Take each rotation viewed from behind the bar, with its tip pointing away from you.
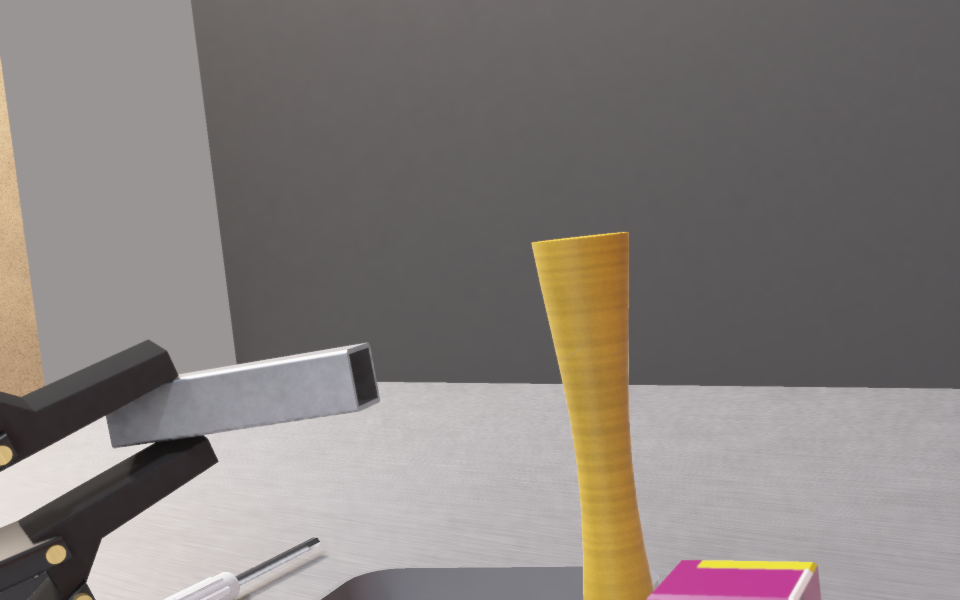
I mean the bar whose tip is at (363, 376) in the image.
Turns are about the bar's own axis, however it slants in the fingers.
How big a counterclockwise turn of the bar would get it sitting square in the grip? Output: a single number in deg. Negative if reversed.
-22
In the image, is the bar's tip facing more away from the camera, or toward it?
Toward
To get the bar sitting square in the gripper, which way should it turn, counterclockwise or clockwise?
Clockwise
